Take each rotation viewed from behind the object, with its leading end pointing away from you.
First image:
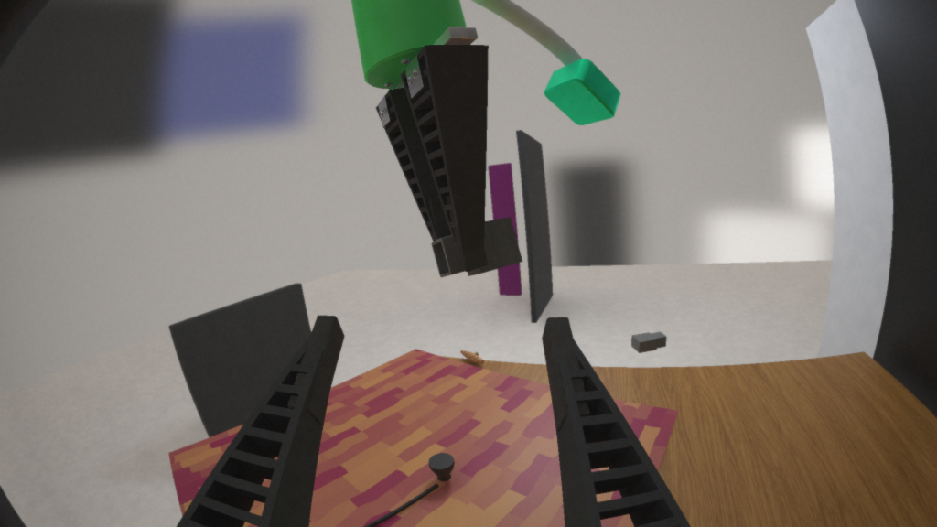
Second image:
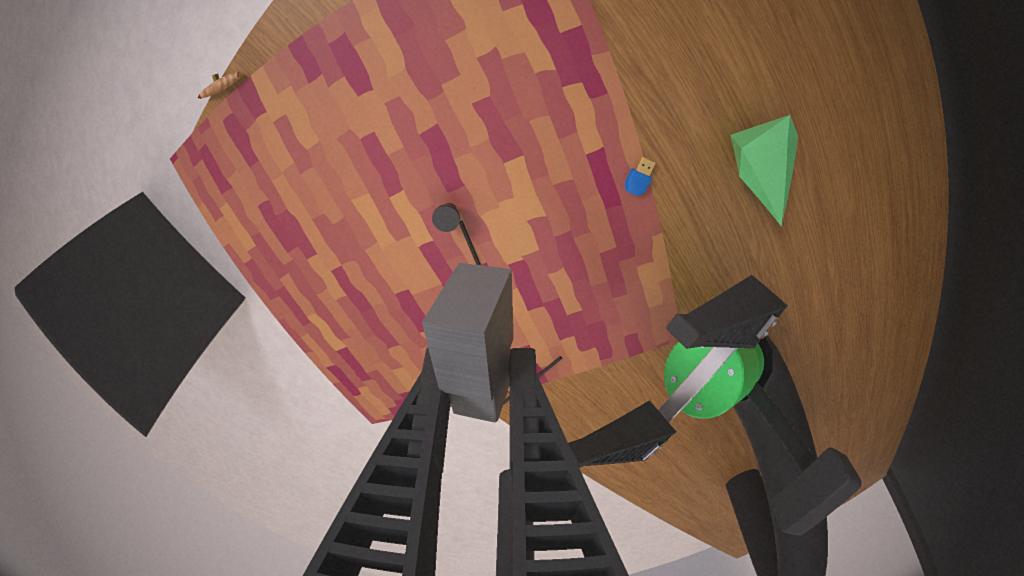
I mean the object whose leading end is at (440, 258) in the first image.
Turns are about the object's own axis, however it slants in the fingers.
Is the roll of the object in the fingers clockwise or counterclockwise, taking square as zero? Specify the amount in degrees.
14° clockwise
